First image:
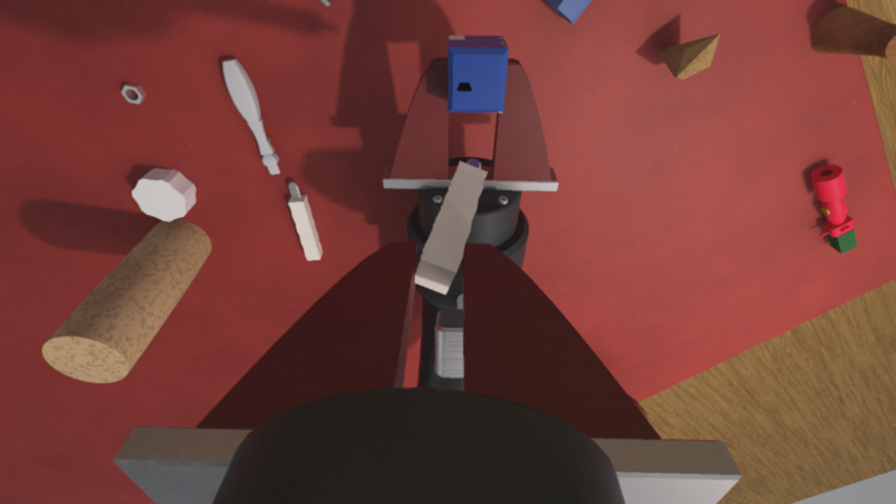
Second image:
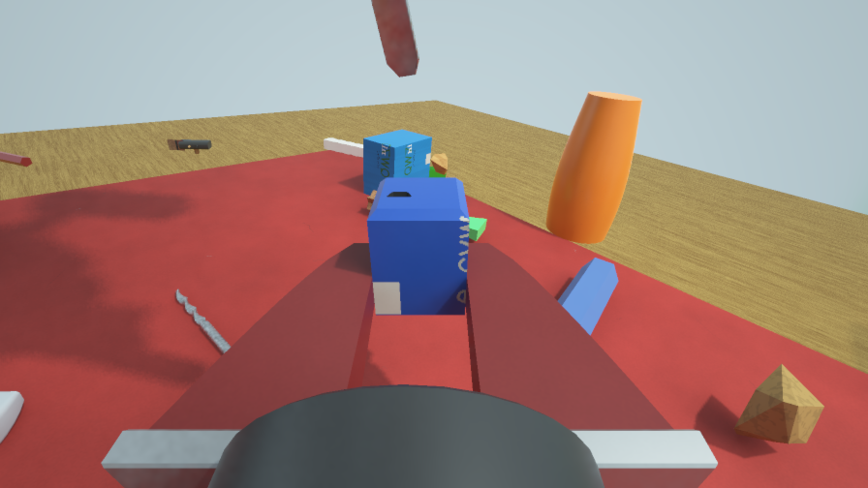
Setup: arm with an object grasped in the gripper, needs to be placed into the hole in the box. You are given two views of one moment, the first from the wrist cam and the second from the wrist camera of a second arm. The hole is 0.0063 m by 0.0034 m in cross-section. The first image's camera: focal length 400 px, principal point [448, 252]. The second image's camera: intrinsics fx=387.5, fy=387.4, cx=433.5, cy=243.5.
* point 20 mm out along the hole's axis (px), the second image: [395, 113]
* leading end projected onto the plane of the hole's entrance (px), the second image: [413, 228]
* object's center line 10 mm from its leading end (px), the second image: [394, 9]
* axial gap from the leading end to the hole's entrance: 30.0 mm
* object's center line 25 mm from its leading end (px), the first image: [462, 196]
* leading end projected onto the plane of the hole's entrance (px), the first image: [473, 132]
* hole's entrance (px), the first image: [464, 87]
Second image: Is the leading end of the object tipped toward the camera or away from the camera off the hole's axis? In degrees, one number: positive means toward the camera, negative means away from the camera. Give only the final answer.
-3
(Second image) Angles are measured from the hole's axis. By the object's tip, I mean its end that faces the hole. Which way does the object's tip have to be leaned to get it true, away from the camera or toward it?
Toward
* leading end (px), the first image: [475, 160]
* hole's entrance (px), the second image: [399, 194]
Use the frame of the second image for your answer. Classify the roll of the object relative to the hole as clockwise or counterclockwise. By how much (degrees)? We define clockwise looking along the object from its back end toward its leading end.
18° clockwise
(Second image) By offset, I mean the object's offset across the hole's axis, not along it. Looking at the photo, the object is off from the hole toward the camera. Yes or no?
Yes
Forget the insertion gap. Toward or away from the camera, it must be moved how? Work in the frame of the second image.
Away from the camera
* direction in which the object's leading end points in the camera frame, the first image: [0.22, -0.64, 0.73]
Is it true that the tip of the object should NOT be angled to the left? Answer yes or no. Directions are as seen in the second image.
no
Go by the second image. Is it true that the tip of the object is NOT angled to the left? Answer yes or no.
yes
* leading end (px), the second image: [408, 74]
